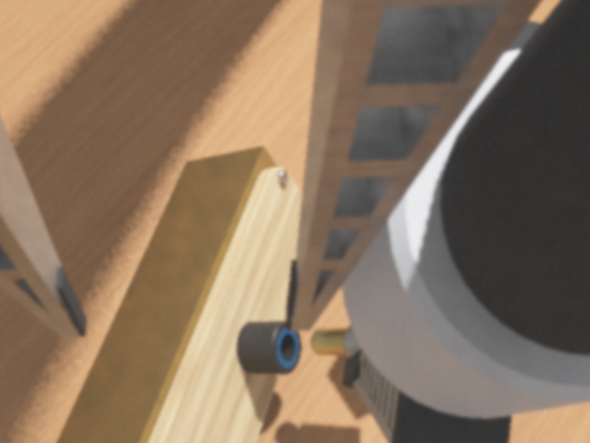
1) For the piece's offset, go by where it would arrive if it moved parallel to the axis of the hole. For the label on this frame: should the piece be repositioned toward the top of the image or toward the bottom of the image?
Bottom
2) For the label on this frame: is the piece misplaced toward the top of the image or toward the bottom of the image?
Top
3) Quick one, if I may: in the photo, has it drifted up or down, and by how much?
Up, 2 mm
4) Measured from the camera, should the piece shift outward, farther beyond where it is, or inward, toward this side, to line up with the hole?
Outward
